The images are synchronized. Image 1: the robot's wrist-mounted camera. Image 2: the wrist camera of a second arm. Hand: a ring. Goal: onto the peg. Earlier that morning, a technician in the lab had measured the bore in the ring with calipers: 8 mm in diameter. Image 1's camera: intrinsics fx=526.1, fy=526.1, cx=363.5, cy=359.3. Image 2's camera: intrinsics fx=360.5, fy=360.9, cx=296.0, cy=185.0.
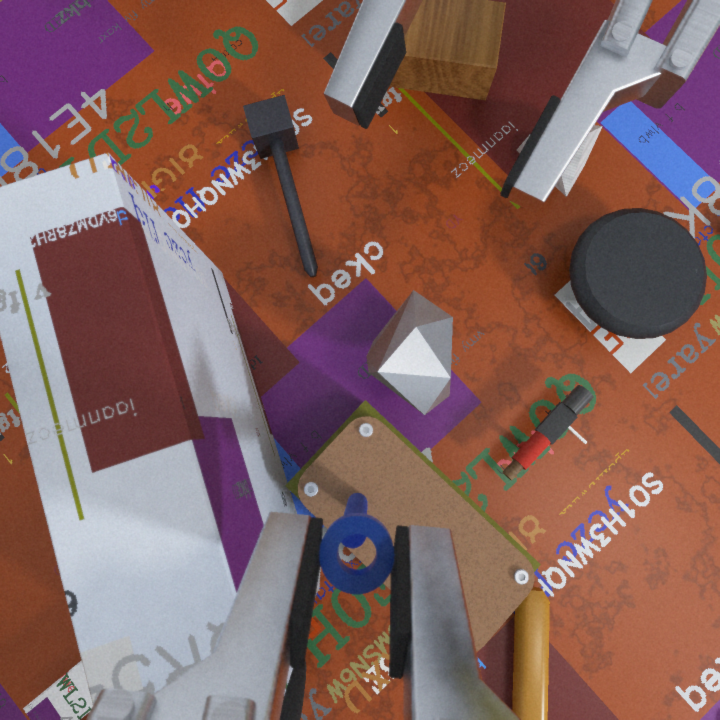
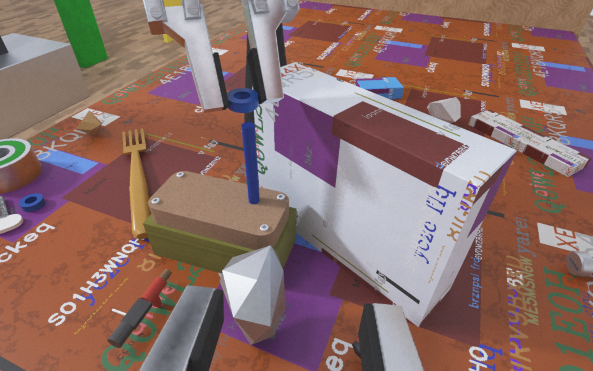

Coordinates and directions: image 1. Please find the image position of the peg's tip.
(352, 533)

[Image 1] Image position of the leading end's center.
(357, 549)

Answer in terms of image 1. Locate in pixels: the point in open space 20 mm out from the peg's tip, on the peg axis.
(349, 554)

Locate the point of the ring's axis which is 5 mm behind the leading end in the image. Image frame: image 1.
(356, 554)

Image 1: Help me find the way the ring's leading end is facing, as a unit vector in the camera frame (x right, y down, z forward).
[0.01, 0.16, 0.99]

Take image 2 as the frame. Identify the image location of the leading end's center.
(242, 105)

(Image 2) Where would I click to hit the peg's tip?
(247, 125)

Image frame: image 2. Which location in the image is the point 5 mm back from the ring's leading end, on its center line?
(242, 95)

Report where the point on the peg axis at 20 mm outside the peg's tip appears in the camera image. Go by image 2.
(244, 87)

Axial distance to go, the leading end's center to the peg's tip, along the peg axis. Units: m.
0.0106 m

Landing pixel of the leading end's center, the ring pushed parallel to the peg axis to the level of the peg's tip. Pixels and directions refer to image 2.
(244, 124)

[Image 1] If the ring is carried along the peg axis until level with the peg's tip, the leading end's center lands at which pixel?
(358, 539)

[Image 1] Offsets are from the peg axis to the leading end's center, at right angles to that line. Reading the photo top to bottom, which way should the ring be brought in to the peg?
Toward the top

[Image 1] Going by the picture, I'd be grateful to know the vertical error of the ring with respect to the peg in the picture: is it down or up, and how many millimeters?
Down, 1.1 mm

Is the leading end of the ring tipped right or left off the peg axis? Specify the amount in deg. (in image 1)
Right, 0.1°

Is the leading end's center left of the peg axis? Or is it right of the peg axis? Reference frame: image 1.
Right

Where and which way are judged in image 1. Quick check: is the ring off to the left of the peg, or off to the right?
It's off to the right.
